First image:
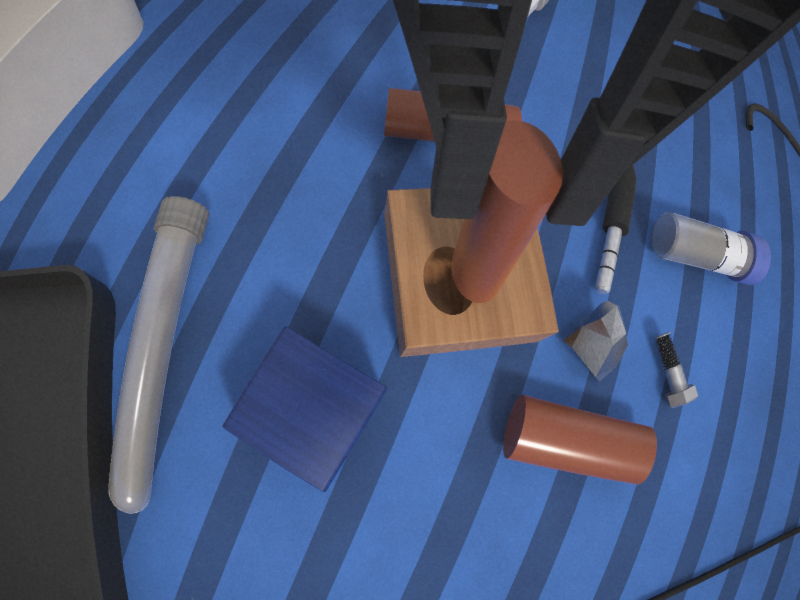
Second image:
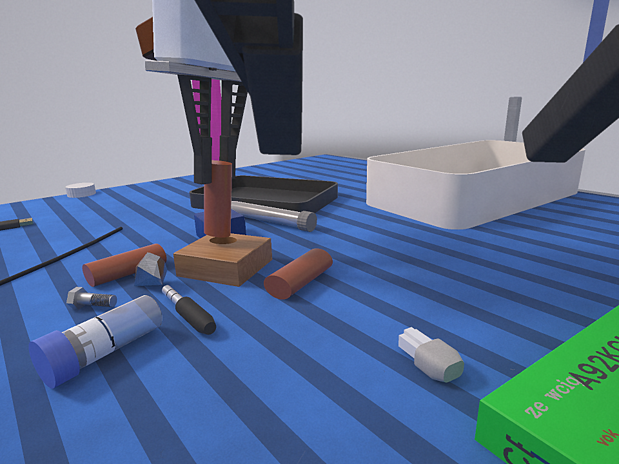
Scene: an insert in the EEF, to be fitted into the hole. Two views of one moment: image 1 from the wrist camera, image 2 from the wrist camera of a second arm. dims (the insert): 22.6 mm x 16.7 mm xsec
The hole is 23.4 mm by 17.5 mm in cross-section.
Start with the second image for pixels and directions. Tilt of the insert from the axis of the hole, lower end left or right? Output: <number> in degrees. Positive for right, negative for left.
-6
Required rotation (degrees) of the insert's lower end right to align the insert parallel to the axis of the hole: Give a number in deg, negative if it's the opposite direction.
6
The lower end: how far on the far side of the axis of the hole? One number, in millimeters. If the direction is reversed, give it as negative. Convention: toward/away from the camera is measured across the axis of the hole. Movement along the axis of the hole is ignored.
-6
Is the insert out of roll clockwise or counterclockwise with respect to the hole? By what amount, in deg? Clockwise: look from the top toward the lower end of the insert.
8° clockwise
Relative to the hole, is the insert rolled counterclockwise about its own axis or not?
no
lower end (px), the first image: (478, 268)
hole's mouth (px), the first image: (449, 279)
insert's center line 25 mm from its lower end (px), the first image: (494, 229)
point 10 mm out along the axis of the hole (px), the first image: (456, 269)
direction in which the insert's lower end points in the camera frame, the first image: [-0.02, 0.35, 0.94]
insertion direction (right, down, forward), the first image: [-0.10, 0.27, 0.96]
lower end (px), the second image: (217, 233)
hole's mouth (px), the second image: (223, 240)
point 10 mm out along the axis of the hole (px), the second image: (221, 228)
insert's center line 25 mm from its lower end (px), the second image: (217, 202)
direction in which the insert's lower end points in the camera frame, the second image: [-0.08, 0.95, 0.30]
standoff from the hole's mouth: 8 mm
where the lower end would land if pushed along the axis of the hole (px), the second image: (218, 243)
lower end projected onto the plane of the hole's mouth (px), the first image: (471, 277)
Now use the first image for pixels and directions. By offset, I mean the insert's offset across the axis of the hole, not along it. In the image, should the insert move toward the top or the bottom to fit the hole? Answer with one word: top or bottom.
bottom
